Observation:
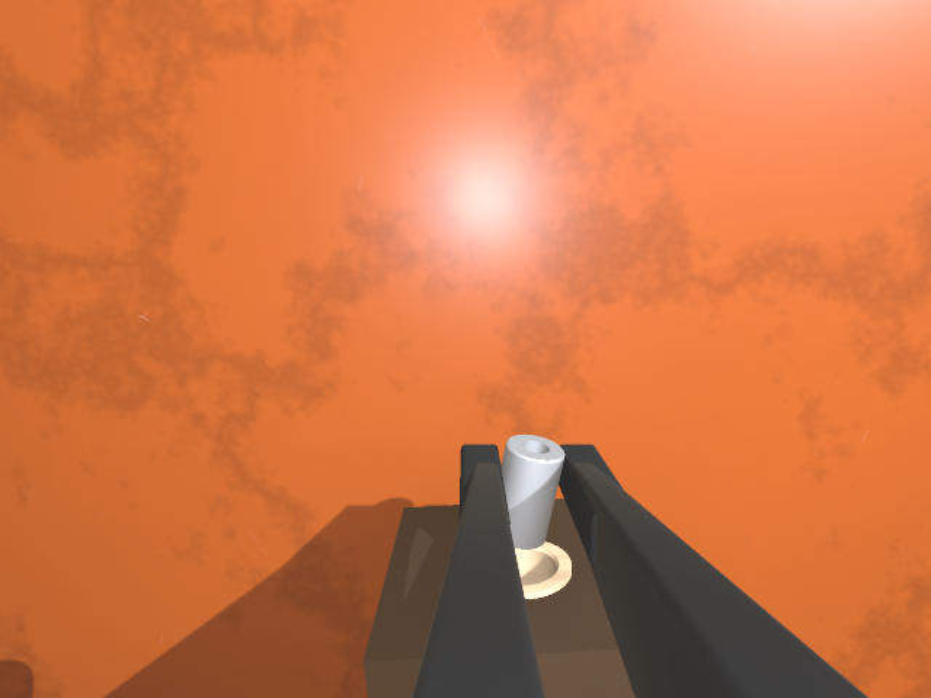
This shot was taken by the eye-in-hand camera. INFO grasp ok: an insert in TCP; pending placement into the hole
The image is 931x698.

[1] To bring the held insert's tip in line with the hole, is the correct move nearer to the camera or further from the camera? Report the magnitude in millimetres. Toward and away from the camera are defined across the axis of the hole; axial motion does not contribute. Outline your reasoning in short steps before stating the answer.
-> Tip at [517, 532], hole at [523, 564]
Gap along the axis ≈ 8.6 mm
Pushed straight in, it lands at [519, 565]
Its miss has a component of 0.7 px nearer to the camera
Scale that way ≈ 2.41 px/mm
Offset = 0.7 / 2.41 = 0.3 mm
Answer: 0.3 mm further
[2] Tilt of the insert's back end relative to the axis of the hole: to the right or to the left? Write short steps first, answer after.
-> Tip at [517, 532]
20 mm back along its center line: [534, 454]
If it were straight, that would be at [511, 451]
The difference has a component of 22.0 px to the right
At about 4.49 px/mm, that's 22.0 / 4.49 = 4.9 mm
Its back end leans asin(4.9 / 20) = 14° that way, so its tip points to the left
Answer: Right
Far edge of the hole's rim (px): [522, 546]
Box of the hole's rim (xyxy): [491, 546, 556, 583]
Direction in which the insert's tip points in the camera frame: [-0.17, 0.94, 0.29]
